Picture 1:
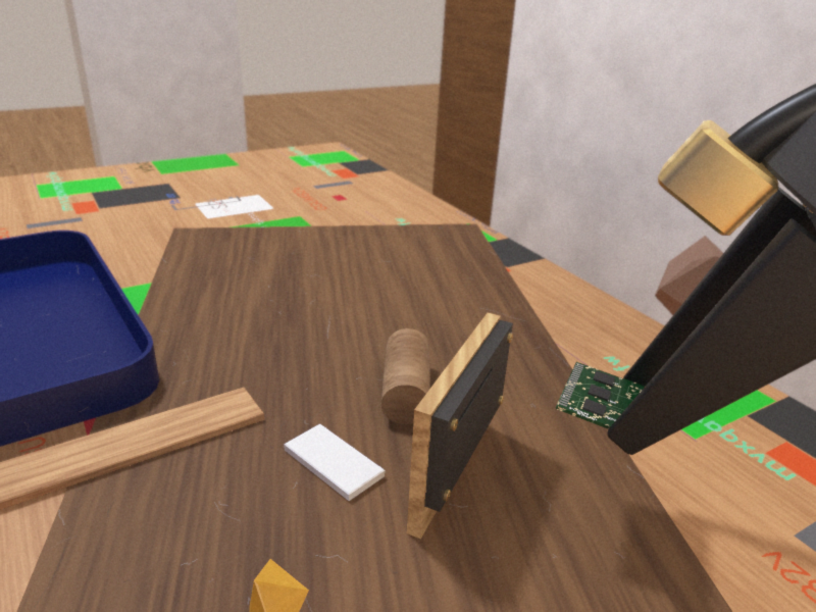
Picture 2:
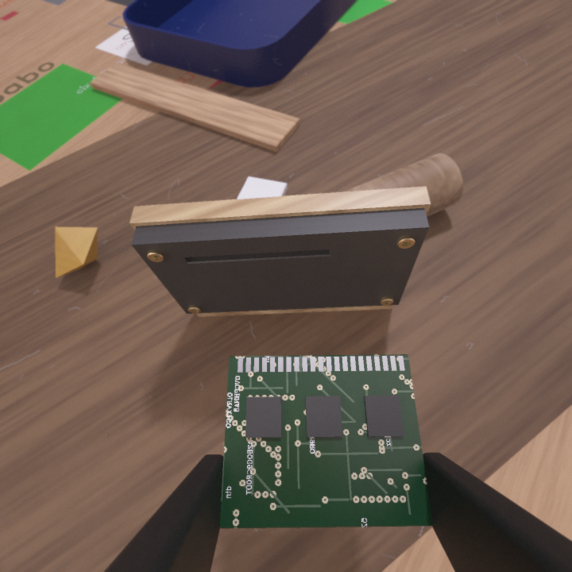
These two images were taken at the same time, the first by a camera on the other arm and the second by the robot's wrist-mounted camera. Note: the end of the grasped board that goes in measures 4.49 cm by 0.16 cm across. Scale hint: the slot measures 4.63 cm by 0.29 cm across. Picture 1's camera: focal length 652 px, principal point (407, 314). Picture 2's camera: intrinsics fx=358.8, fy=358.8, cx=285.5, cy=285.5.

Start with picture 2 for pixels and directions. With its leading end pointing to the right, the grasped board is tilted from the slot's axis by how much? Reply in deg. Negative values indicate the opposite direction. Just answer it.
-1
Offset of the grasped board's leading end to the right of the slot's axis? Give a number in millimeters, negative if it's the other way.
+17.5
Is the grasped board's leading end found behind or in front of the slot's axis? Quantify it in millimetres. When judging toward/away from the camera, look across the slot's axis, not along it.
in front, 7.4 mm
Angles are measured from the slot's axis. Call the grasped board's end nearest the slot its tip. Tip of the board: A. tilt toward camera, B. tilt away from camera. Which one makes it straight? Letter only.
B
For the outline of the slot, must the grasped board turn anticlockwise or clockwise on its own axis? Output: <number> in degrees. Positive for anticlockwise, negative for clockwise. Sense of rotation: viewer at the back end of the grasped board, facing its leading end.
+5
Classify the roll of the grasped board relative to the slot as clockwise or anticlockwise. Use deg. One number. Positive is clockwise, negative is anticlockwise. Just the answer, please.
+5
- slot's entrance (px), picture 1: (477, 392)
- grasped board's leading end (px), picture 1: (566, 383)
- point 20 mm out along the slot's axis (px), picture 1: (520, 405)
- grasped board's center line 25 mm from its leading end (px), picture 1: (622, 404)
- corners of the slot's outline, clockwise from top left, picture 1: (493, 364), (493, 369), (458, 424), (459, 419)
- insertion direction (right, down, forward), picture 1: [-0.91, -0.24, 0.35]
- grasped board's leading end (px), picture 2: (318, 355)
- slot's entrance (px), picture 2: (256, 256)
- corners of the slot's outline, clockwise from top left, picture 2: (184, 258), (329, 250), (329, 255), (187, 263)
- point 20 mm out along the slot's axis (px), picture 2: (253, 313)
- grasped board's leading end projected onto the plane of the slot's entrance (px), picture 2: (313, 243)
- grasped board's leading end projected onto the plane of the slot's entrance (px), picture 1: (491, 362)
